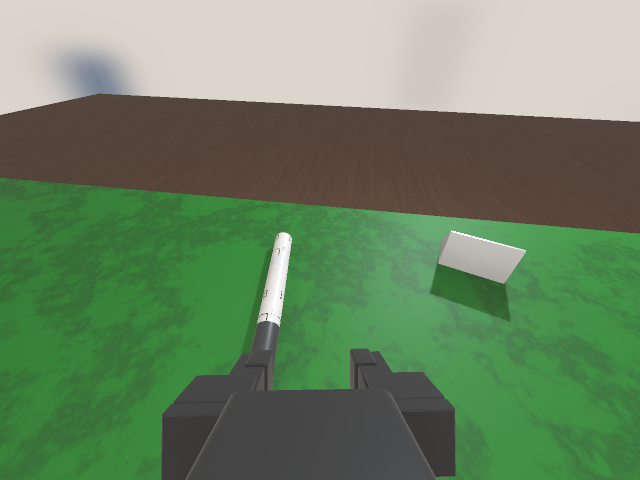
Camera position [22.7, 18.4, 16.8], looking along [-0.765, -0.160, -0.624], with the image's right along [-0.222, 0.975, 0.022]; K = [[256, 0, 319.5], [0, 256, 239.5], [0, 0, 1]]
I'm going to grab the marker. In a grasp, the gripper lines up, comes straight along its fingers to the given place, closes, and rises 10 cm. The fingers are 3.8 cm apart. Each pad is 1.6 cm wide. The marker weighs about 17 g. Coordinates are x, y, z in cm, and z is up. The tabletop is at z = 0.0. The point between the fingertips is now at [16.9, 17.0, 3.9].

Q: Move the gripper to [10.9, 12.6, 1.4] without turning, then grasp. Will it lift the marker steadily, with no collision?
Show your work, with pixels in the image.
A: Open fingertips: [250, 292] and [300, 292]
Their height above the table: 1.4 cm
Way in: clear.
The fingers overlap it by 1.4 cm from their tips.
Width at the pads: 1.5 cm
Once gripped, the pads press on it head-on.
Weight: about 17 g
Center of mass: [273, 294]
The pads can hold that.
Answer: Yes.

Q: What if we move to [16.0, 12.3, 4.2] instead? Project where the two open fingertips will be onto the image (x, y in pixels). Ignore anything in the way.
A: [197, 329] and [267, 328]
